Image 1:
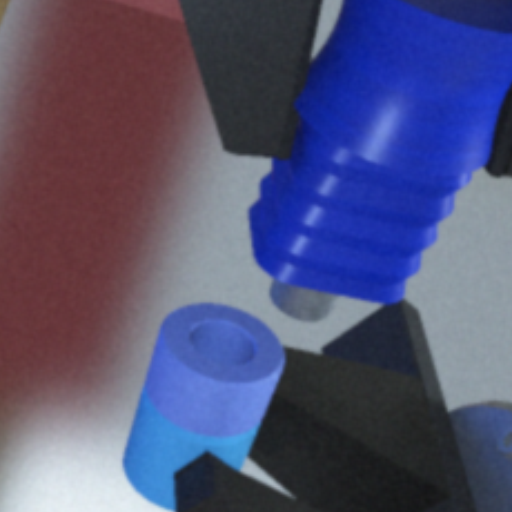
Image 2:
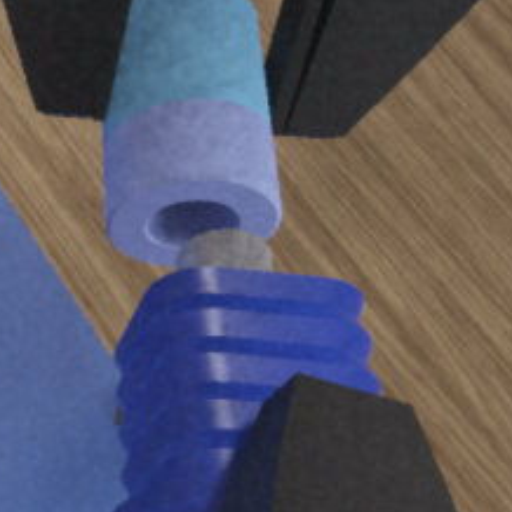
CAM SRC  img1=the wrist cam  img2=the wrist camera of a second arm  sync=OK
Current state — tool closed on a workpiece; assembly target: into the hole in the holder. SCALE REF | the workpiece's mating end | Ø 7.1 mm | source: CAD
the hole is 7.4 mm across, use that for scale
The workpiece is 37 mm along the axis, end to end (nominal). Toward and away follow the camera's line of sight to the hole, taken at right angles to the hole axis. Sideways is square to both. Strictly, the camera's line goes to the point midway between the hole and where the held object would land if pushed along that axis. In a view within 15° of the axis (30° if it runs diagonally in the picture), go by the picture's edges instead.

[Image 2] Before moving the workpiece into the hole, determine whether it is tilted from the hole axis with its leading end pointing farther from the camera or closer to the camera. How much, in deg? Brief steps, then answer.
If it were straight, the workpiece would be seen about 58° from end-on
It's seen about 55° from end-on
Its tail end leans 58 - 55 = 3° closer to the camera, so its leading end points farther from the camera
Answer: Farther, 3 degrees

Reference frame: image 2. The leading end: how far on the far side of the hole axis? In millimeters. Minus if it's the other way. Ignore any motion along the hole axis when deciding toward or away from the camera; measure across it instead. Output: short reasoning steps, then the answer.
Image 2: leading end at (221, 254), hole at (191, 226)
Image 1: leading end at (299, 301), hole at (222, 341)
Let g be the gap along the axis, d the offset away from image 2's camera, and s the offset to the right in image 2
s ≈ 2.1 mm
In image 2 it looks 2.5 mm out along the axis: 0.84 g + 0.55 d - 0.01 s = 2.5
In image 1 it looks 6.9 mm out along the axis: 0.78 g - 0.37 d - 0.51 s = 6.9
Solving: g = 7.2 mm, d = -6.4 mm
Answer: -6.4

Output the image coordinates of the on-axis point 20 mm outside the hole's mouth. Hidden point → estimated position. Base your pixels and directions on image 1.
(273, 198)

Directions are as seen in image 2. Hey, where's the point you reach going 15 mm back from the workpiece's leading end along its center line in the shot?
(241, 420)

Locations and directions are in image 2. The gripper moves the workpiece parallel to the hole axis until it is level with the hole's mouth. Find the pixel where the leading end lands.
(214, 181)

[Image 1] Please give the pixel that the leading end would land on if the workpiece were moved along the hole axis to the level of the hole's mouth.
(280, 349)

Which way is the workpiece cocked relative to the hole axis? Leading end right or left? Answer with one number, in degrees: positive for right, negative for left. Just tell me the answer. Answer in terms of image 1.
-4

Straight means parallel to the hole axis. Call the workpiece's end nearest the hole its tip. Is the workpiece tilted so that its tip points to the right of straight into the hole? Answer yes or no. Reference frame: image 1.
no
